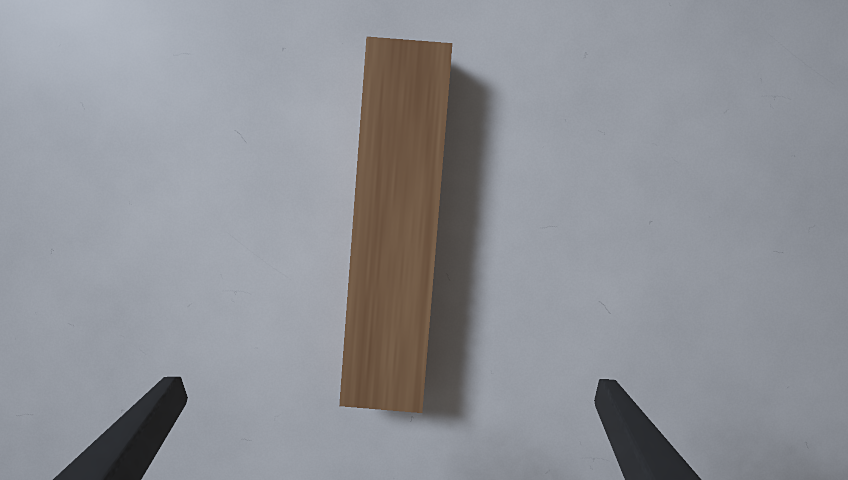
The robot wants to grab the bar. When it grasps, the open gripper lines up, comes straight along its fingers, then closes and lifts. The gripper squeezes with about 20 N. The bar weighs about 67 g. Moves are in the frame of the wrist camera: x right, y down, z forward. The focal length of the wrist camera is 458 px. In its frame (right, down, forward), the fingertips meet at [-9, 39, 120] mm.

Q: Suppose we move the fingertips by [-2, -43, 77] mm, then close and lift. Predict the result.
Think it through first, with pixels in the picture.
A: Open fingertips: [272, 230] and [523, 231]
Their height above the table: 13 mm
Way in: clear.
The fingers overlap it by 11 mm from their tips.
Width at the pads: 35 mm
Once gripped, the pads press on it about 5° from head-on.
Weight: about 67 g
Center of mass: [396, 227]
The pads can hold that.
Answer: It's held firmly, and lifts cleanly.
